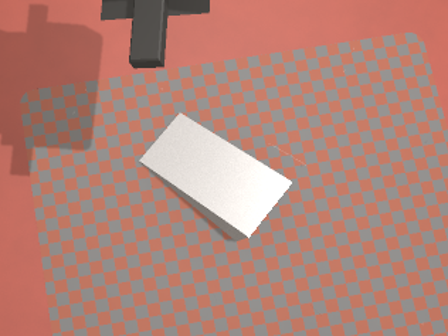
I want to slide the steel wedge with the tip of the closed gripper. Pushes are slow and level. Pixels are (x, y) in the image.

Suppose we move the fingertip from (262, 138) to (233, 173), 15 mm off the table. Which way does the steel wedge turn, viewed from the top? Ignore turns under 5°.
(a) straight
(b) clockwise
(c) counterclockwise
a
